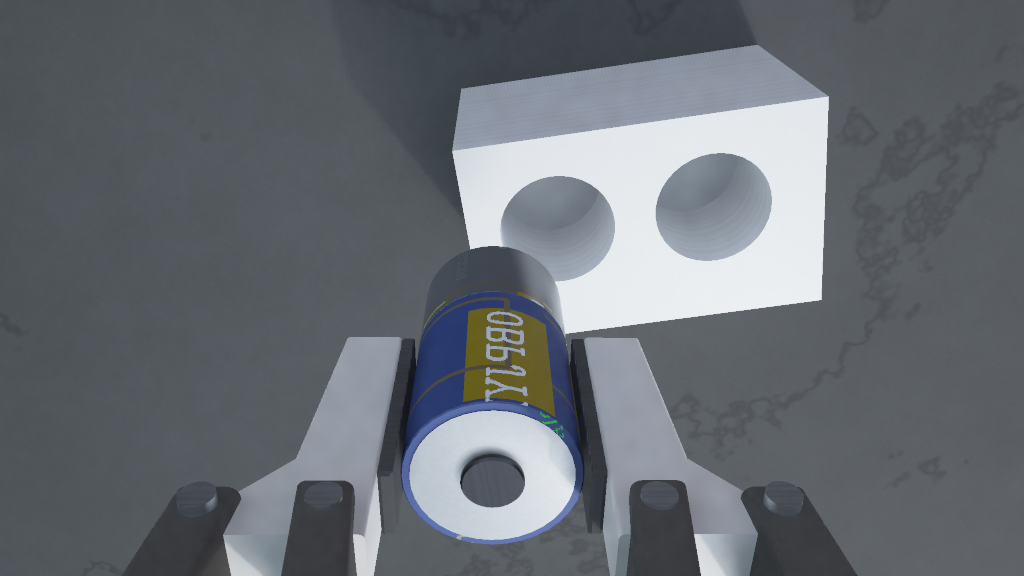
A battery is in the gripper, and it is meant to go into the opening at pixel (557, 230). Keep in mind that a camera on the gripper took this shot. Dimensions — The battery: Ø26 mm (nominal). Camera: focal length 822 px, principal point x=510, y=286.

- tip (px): x=493, y=305
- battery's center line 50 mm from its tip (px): x=492, y=478
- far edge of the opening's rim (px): x=560, y=281
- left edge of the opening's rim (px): x=500, y=235
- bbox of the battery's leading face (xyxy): [426, 245, 560, 361]
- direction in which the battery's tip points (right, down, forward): [-0.02, -0.47, 0.89]
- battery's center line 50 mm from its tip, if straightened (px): x=492, y=478
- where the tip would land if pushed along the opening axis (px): x=493, y=233
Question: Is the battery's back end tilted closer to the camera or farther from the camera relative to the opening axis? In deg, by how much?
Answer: 0°
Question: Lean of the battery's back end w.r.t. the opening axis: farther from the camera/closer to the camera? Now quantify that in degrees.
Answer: 0°
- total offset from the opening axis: 15 mm
